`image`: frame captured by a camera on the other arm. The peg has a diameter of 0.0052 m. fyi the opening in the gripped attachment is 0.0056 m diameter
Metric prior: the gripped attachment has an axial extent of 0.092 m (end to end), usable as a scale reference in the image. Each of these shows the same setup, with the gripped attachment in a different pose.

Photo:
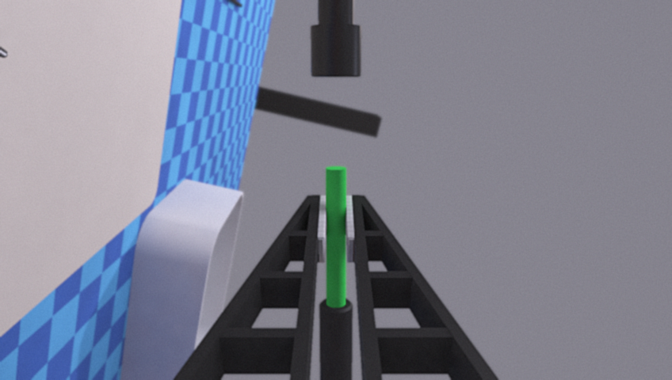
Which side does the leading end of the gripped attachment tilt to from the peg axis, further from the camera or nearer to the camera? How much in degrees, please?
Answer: 0°
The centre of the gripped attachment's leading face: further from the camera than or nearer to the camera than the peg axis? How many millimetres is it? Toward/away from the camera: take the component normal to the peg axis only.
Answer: 0 mm
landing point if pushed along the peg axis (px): x=335, y=168

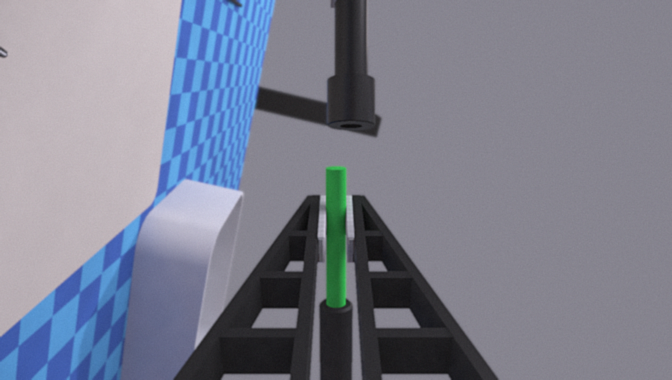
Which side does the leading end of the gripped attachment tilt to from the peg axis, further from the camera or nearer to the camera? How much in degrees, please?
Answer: 17° nearer
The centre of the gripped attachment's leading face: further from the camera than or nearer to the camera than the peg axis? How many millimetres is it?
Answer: 1 mm further
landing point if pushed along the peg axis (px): x=350, y=167

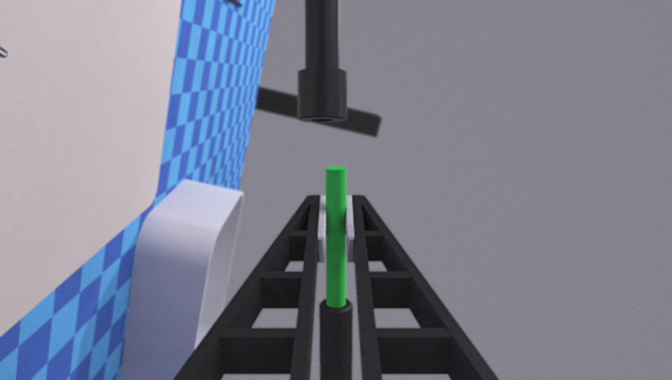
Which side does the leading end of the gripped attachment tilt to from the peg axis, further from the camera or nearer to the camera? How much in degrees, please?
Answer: 11° nearer
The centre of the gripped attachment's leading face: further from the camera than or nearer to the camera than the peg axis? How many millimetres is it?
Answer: 0 mm
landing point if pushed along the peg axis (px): x=322, y=168
